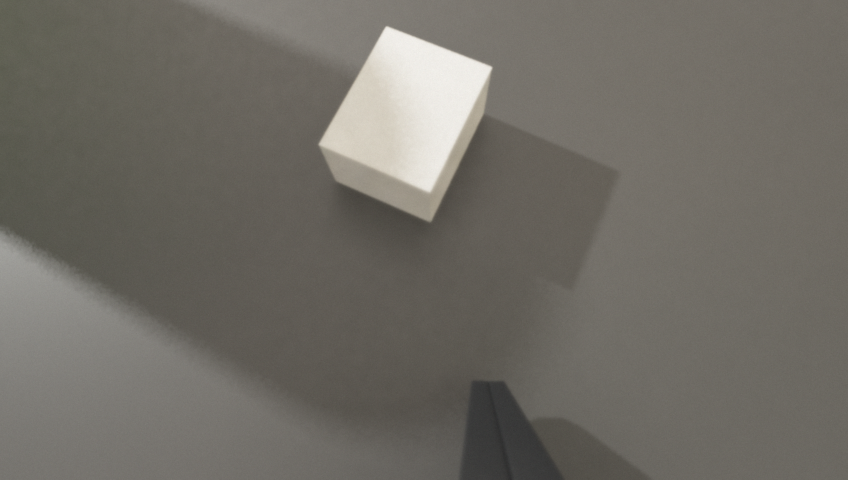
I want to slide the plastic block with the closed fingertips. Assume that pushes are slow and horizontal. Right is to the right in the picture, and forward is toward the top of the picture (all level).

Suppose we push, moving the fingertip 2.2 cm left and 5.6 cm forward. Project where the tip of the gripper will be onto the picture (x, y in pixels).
(378, 126)

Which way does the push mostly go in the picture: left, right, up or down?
up

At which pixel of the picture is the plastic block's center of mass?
(409, 127)

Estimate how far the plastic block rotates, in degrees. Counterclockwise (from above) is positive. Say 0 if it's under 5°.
-14
